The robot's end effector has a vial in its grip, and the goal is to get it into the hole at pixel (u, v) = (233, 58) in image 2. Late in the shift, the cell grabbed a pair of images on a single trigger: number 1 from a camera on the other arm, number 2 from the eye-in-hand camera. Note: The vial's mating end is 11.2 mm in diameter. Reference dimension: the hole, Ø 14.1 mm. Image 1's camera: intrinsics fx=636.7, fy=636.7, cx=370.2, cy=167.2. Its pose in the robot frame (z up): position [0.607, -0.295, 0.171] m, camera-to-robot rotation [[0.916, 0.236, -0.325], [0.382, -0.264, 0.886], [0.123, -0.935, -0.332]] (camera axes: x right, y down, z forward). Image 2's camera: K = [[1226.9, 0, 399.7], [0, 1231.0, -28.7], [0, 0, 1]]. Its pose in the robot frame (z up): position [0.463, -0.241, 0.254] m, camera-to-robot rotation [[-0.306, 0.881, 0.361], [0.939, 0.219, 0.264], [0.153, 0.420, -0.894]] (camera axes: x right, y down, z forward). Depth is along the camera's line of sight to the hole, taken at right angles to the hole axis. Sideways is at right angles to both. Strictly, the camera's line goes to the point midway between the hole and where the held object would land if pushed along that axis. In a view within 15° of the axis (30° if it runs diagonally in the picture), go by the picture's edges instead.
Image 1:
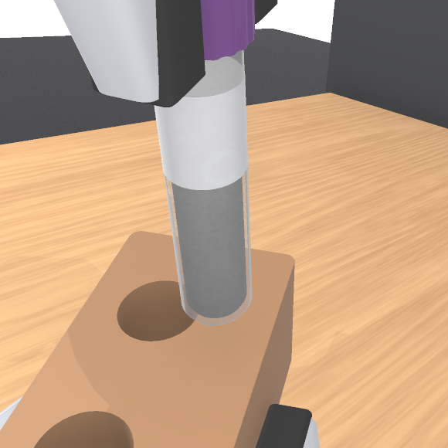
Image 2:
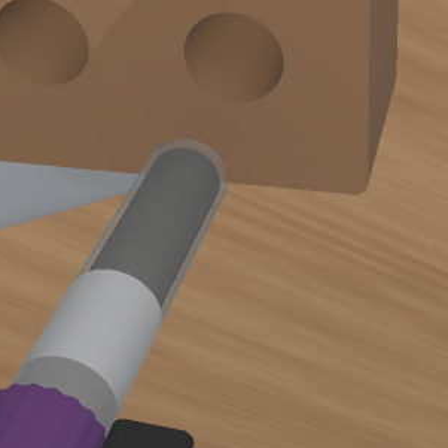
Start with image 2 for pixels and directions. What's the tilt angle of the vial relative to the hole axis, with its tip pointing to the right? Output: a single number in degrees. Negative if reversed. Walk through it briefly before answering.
Tip at x=189, y=171
30 mm back along its center line: x=108, y=320
If it were straight, that would be at x=114, y=321
The difference has a component of 6.1 px to the left
At about 8.85 px/mm, that's 6.1 / 8.85 = 0.7 mm
Its rear end leans asin(0.7 / 30) = 1° that way, so its tip points to the right
Answer: 1

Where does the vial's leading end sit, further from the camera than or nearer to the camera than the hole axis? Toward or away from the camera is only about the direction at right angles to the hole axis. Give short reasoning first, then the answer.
Image 2: tip at x=189, y=171, hole at x=233, y=58
Image 1: tip at x=217, y=300, hole at x=159, y=309
Let g be the gap along the axis, d the offset away from image 2's camera, and s the offset to the right in image 2
s ≈ 1.7 mm
In image 2 it looks 16.2 mm out along the axis: 0.54 g + 0.84 d - 0.01 s = 16.2
In image 1 it looks -0.5 mm out along the axis: 0.68 g - 0.6 d + 0.43 s = -0.5
Solving: g = 9.7 mm, d = 13.1 mm
Answer: further
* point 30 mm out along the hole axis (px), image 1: x=138, y=175
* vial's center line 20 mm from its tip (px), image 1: x=209, y=208
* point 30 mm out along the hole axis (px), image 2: x=168, y=183
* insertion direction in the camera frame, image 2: [0.13, -0.42, 0.90]
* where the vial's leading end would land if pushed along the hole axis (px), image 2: x=209, y=133
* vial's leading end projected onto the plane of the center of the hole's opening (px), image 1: x=220, y=338

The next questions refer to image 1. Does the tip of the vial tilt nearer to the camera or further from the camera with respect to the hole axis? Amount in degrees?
1 degree further

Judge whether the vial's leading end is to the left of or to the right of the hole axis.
right
